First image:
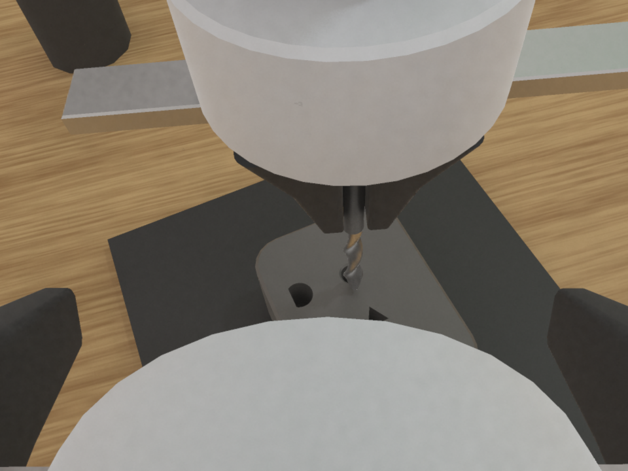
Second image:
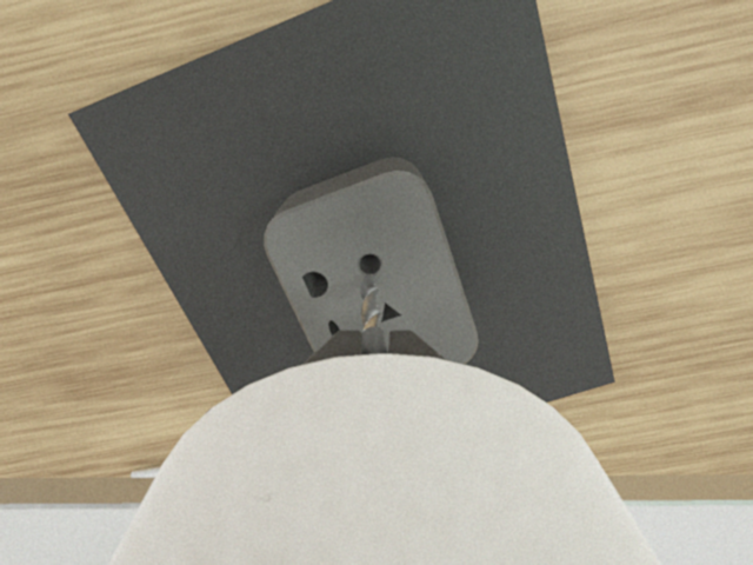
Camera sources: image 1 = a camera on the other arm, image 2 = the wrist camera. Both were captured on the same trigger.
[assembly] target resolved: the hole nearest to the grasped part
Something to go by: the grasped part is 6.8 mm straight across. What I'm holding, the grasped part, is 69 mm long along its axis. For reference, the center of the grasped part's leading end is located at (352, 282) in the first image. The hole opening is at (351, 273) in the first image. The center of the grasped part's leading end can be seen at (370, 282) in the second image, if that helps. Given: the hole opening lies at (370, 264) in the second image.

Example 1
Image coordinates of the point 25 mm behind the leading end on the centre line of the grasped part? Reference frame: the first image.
(352, 247)
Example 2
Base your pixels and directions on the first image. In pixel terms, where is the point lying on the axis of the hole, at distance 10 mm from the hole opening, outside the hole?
(350, 259)
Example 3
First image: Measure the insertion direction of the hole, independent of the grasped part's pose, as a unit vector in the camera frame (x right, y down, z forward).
[0.07, 0.55, 0.83]
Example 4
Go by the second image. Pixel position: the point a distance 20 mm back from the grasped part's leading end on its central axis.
(371, 307)
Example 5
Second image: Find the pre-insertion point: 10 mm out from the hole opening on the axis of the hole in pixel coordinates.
(370, 275)
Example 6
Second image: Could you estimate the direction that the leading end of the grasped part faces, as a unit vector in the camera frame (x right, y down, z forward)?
[-0.03, -0.39, 0.92]
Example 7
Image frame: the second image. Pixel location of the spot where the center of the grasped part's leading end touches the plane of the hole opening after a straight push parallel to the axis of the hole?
(370, 279)
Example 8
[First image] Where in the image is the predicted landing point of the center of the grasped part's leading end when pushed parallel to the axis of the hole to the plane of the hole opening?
(352, 286)
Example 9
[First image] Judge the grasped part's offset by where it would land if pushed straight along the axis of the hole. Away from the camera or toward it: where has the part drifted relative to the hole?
Toward it
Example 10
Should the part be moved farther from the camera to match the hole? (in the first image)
Yes
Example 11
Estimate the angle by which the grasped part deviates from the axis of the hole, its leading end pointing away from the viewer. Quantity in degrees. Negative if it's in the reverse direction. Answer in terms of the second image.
-1
